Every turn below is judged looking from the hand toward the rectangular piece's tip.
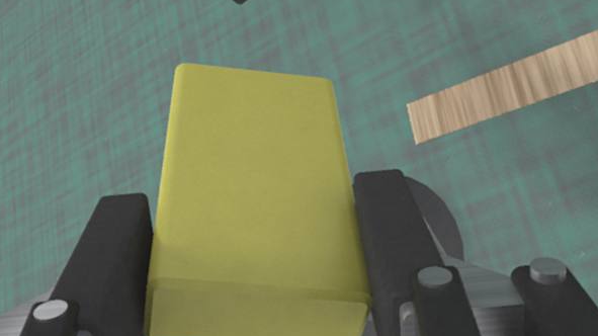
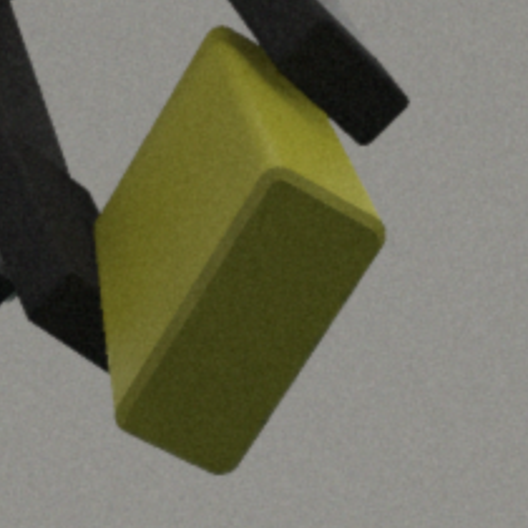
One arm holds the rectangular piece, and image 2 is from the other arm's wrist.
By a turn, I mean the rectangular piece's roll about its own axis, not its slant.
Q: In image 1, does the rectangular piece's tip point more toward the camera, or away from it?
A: Away
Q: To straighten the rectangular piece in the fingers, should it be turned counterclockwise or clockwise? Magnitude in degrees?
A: Counterclockwise, 14 deg
